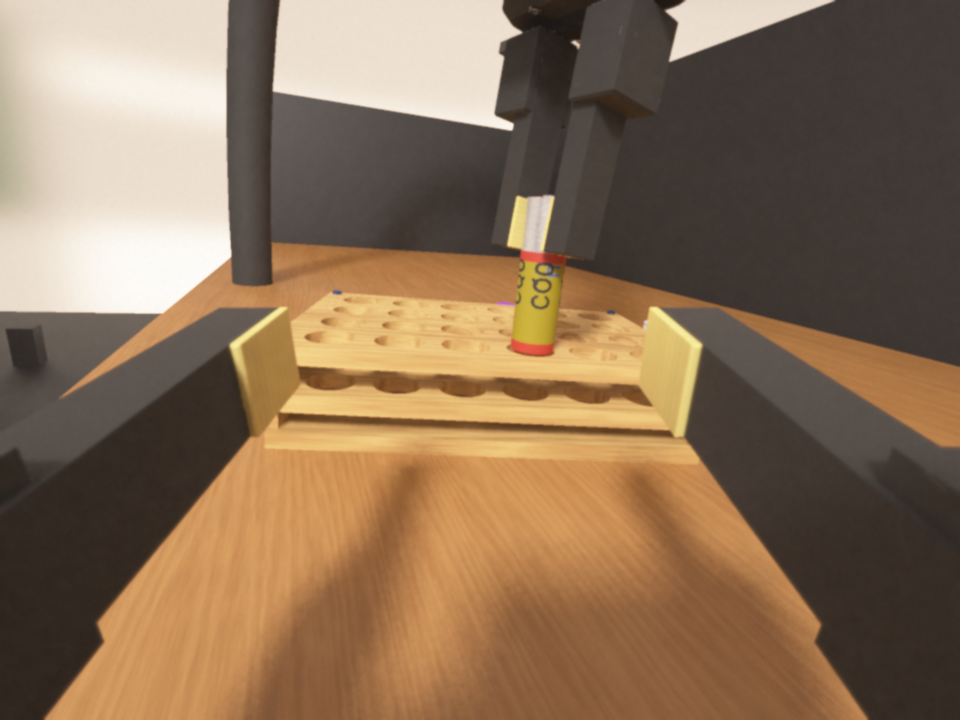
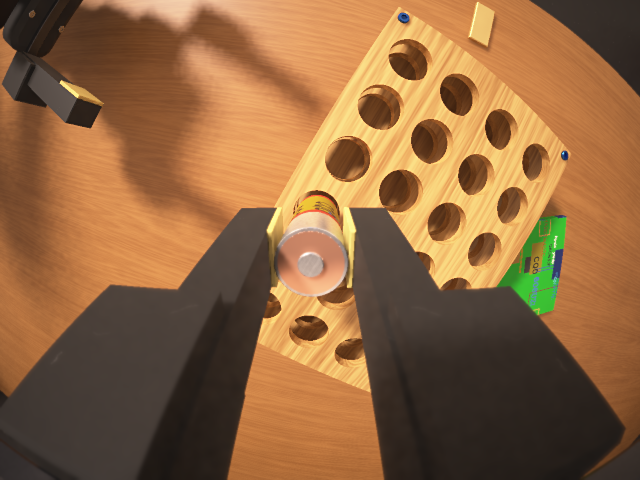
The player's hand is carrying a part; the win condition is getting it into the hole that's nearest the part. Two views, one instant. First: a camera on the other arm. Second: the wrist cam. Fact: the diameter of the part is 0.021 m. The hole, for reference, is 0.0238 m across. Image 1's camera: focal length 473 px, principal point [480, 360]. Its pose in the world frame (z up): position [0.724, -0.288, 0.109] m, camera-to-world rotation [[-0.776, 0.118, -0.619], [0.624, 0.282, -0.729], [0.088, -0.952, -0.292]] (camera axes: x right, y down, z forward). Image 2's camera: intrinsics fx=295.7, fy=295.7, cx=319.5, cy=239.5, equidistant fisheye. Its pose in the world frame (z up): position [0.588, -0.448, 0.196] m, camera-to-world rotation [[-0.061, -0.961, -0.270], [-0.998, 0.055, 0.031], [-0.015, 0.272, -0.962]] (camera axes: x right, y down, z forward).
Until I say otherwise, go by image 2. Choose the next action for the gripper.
It's lined up and straight, so guide it straight in.
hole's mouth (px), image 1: [530, 349]
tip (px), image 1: [531, 349]
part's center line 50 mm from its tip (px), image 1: [544, 244]
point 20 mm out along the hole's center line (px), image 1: [535, 309]
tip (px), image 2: [316, 215]
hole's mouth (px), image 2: [316, 213]
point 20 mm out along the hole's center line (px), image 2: [315, 221]
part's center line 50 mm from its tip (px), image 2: [313, 243]
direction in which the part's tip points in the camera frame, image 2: [0.01, -0.27, 0.96]
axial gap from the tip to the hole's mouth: 0 mm
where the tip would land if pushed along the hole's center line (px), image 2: [316, 215]
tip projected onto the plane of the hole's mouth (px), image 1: [531, 349]

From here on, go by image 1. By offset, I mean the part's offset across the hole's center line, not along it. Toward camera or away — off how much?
1 mm away from the camera.
